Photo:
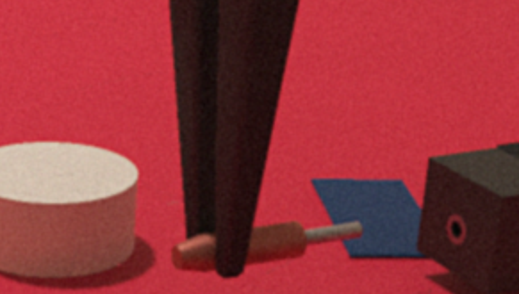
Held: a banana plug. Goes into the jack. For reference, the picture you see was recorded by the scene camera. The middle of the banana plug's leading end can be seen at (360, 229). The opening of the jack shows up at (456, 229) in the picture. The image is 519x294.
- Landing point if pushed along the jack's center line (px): (448, 215)
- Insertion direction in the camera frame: [0.95, -0.15, 0.28]
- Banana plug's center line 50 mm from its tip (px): (181, 257)
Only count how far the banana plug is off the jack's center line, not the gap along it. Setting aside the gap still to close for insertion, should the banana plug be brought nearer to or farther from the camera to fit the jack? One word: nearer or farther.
nearer
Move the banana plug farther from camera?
No
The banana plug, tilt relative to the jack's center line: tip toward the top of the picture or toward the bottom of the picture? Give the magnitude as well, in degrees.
0.0 degrees
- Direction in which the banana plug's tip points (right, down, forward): [0.95, -0.15, 0.28]
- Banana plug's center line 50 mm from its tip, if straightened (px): (181, 257)
